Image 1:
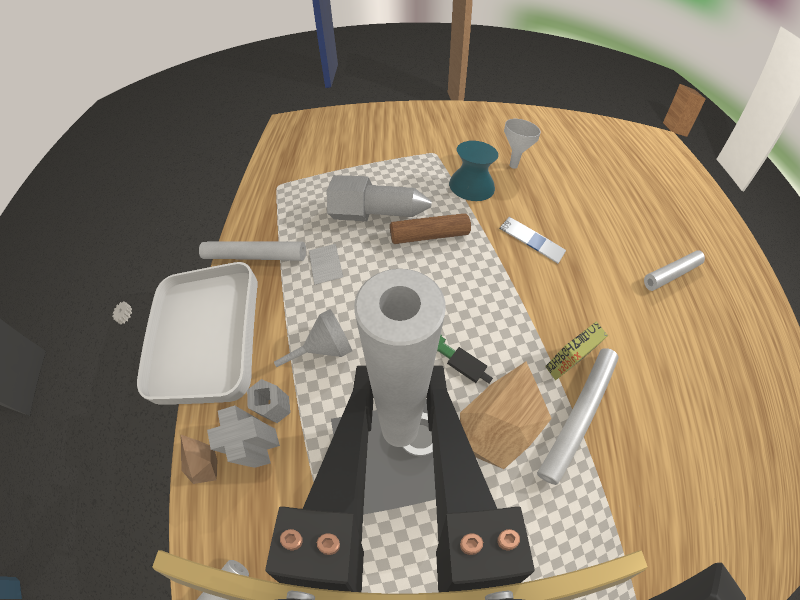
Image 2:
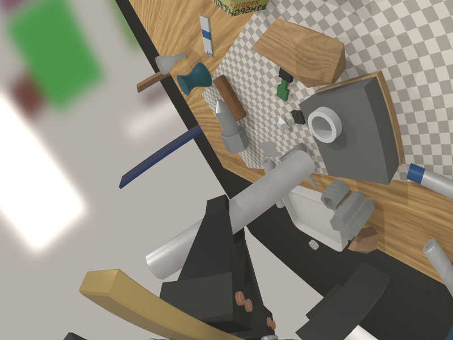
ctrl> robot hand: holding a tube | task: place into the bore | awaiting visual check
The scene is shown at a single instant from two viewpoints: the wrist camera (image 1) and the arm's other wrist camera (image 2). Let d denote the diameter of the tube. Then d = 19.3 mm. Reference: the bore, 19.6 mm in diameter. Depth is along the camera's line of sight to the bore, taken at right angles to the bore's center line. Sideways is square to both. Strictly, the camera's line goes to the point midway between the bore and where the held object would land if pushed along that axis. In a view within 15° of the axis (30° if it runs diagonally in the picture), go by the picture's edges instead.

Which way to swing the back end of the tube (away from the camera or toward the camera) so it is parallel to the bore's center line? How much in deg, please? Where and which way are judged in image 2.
toward, 1°

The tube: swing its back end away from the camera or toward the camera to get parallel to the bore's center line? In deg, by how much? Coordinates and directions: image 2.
toward, 1°

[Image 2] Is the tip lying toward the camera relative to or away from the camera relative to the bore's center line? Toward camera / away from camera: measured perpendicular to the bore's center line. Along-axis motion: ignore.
away

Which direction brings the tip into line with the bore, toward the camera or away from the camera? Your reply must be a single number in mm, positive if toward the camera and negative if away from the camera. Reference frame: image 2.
5.8
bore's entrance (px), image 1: (420, 433)
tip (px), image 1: (400, 429)
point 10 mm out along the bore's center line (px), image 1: (421, 430)
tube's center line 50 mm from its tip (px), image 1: (400, 404)
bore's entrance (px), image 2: (321, 127)
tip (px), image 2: (304, 161)
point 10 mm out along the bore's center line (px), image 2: (314, 133)
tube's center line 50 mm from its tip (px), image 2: (251, 202)
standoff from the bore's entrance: 29.5 mm
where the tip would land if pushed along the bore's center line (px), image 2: (327, 141)
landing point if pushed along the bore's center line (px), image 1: (400, 437)

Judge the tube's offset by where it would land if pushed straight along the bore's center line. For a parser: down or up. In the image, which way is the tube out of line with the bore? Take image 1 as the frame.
down

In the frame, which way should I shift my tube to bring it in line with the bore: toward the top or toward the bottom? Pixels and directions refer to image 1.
top
